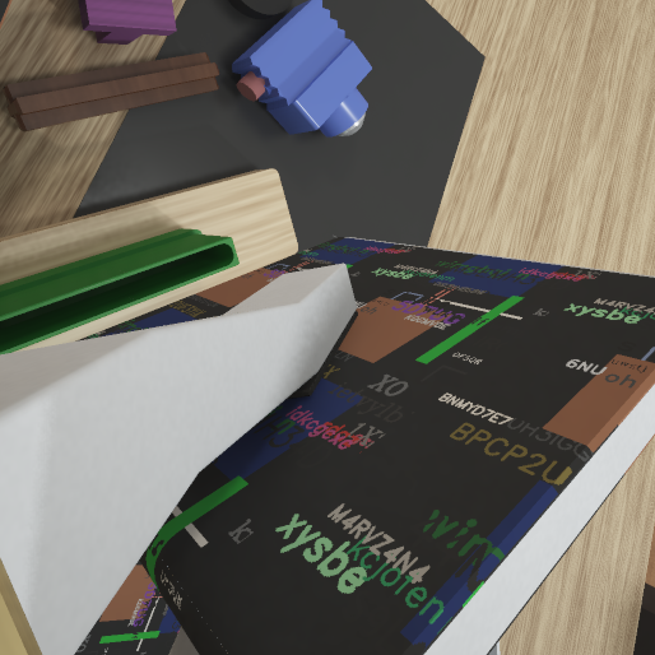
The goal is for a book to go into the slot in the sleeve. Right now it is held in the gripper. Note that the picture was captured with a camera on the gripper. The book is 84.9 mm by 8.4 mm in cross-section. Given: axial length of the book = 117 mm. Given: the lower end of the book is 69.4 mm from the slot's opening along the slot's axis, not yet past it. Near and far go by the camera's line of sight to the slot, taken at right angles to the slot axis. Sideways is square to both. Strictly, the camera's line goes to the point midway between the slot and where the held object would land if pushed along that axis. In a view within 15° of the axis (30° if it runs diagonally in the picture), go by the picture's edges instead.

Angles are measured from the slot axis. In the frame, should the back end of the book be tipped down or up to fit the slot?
up
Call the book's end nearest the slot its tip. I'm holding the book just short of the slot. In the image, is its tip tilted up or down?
Up
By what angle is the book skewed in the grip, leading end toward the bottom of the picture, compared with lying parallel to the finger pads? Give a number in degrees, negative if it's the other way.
-1.7
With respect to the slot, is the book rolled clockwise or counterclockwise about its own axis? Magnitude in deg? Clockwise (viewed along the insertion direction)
0.0 degrees
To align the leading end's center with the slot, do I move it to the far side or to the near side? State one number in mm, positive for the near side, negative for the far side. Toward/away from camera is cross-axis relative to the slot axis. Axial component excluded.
3.3
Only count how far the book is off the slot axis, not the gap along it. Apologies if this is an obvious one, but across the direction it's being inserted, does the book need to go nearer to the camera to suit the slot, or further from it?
nearer
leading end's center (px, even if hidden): (218,299)
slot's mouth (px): (115,294)
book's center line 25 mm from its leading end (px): (262,316)
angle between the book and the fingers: 50.2 degrees
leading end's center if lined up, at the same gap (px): (194,324)
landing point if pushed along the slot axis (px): (135,277)
